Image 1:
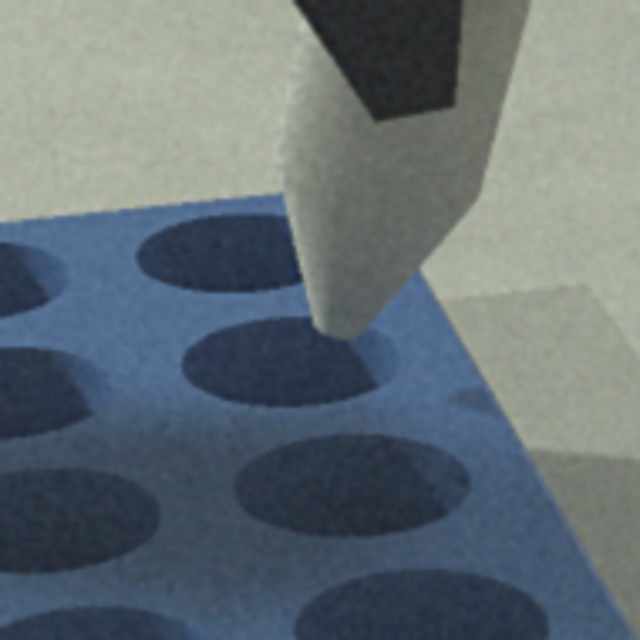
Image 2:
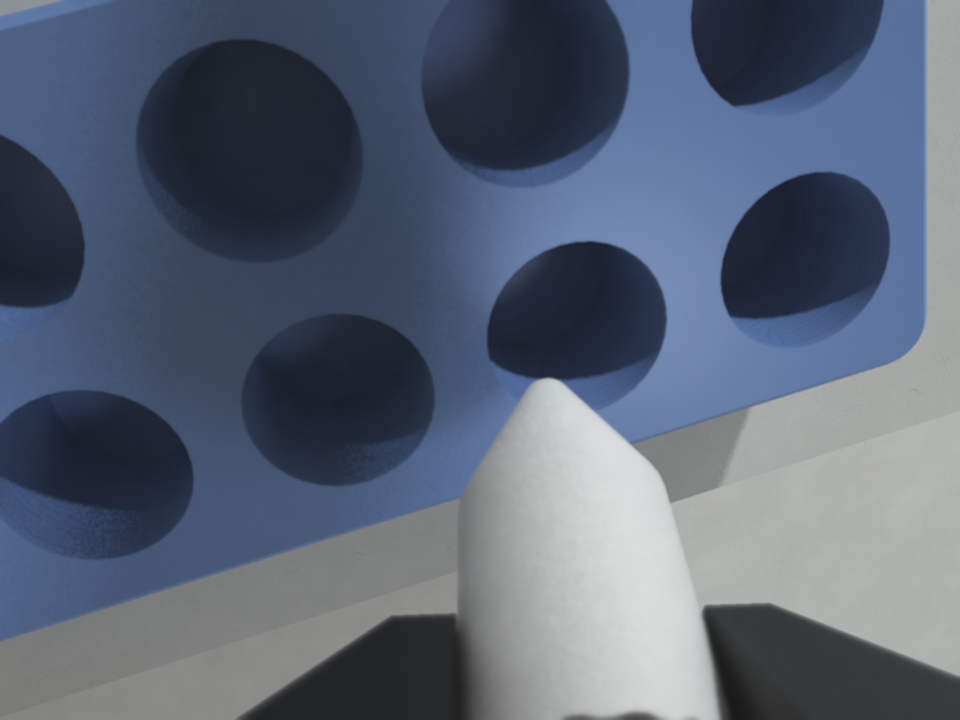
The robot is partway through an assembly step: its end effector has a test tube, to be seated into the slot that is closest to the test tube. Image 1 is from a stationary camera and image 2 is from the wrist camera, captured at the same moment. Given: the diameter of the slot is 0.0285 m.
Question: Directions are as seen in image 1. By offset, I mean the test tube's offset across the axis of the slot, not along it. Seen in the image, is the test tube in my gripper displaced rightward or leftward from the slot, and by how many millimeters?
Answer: Rightward, 6.1 mm
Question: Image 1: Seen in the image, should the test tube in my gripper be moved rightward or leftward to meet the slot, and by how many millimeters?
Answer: Leftward, 6.1 mm
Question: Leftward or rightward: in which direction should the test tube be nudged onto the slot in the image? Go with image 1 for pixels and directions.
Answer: Leftward
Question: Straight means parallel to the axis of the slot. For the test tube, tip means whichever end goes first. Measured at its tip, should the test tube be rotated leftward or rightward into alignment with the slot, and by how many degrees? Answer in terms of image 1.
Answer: Rightward, 12.5°
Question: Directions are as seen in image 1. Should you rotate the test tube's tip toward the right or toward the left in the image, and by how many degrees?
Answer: Toward the right, 12.5°
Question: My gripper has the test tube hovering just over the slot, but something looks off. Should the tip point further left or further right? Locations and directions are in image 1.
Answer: Further right.
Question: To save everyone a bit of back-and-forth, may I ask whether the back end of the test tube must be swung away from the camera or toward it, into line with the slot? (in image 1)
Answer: Away
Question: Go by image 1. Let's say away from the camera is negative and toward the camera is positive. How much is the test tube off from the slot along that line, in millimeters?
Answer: +7.2 mm
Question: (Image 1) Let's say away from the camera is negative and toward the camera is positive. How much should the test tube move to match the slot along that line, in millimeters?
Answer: -7.2 mm
